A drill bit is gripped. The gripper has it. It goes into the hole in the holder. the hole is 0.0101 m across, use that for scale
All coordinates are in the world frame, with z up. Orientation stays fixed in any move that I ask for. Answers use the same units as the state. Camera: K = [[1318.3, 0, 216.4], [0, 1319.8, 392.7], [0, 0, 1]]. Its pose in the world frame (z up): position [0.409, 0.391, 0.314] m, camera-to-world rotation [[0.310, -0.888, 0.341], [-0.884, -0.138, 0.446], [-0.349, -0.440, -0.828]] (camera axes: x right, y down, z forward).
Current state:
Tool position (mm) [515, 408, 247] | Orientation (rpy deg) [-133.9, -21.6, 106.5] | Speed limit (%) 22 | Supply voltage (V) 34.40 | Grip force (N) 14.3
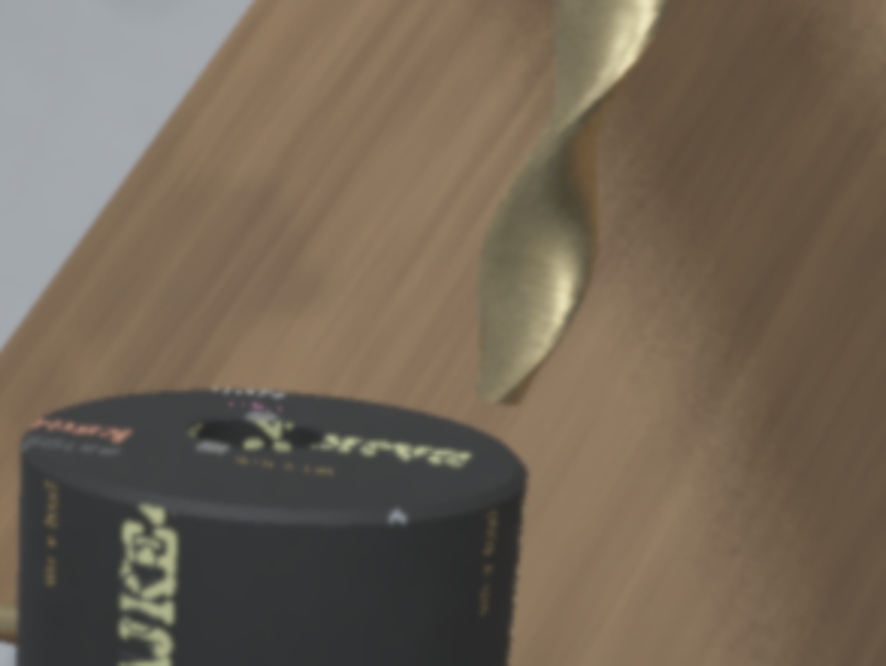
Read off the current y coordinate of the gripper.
408

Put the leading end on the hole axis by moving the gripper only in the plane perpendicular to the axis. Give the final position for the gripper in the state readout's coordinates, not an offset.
[502, 420, 265]
